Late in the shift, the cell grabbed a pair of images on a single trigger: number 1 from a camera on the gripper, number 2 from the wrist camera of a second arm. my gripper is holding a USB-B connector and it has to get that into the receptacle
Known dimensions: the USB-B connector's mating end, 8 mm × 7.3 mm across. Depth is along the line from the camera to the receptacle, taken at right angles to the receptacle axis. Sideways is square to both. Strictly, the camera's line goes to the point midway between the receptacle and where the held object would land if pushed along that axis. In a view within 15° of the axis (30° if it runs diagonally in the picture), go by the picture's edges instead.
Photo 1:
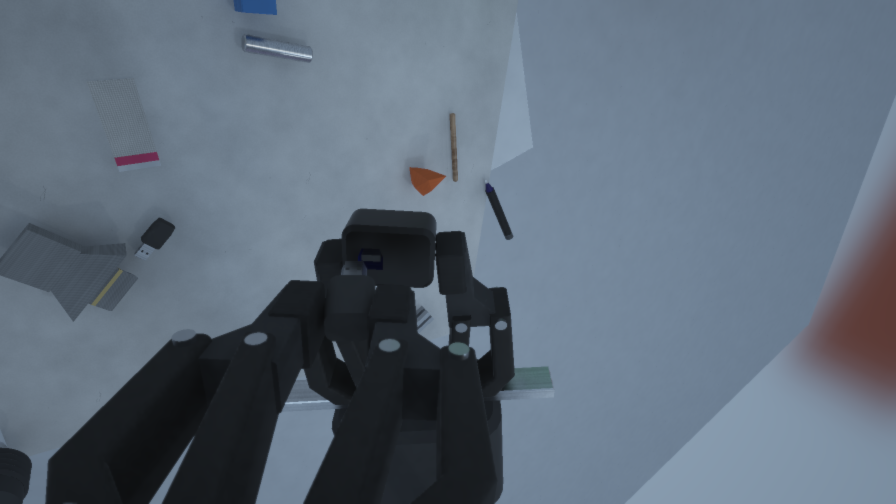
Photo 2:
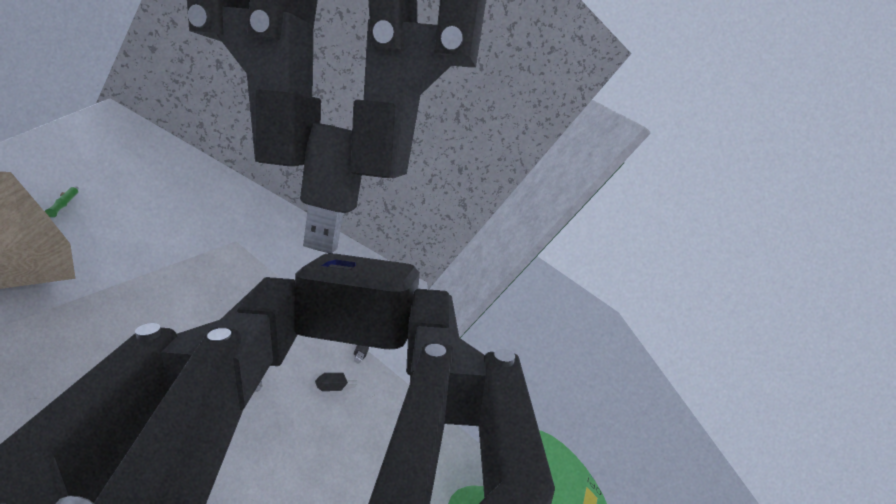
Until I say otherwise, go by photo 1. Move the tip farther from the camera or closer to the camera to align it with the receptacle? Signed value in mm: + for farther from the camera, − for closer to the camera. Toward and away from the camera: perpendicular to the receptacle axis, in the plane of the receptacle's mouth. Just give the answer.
-4
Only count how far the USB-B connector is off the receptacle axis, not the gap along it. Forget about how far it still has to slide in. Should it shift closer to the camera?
Yes
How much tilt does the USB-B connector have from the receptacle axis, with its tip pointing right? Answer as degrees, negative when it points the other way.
-7.1
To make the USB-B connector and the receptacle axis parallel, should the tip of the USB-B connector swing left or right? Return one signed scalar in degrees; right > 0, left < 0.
7.1
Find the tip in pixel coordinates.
[354, 270]
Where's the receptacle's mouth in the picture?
[370, 259]
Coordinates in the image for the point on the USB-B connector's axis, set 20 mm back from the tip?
[350, 303]
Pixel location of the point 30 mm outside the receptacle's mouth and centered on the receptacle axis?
[354, 304]
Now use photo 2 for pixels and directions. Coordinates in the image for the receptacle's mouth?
[340, 264]
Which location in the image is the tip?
[322, 247]
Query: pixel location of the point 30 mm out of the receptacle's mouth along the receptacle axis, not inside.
[345, 155]
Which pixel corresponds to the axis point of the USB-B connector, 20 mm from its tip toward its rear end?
[332, 175]
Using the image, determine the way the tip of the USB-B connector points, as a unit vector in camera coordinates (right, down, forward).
[-0.22, 0.93, 0.30]
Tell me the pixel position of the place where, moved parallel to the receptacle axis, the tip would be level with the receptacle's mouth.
[322, 264]
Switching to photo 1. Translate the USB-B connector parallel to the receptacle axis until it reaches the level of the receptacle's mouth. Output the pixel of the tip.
[357, 264]
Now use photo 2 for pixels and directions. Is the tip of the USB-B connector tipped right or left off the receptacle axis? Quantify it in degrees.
5.9° left
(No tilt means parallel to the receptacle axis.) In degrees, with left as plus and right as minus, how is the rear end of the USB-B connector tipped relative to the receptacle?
-5.9°
